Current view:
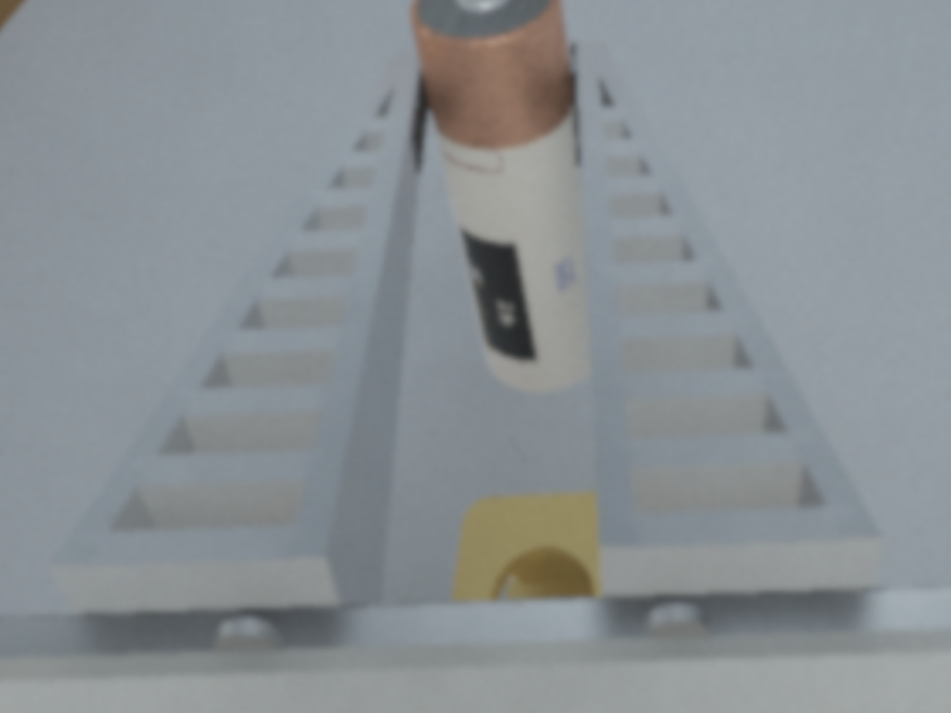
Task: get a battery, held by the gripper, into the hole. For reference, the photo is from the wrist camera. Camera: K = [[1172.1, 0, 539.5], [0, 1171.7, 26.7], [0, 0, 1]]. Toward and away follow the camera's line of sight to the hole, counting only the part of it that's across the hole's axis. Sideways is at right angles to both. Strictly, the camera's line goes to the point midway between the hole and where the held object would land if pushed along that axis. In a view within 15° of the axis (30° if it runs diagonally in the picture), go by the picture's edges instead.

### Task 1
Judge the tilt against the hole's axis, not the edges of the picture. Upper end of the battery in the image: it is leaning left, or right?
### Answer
right

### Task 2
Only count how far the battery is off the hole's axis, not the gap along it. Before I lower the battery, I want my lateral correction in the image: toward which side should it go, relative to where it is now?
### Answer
The left.

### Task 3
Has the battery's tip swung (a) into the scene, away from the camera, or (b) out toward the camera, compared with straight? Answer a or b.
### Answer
b
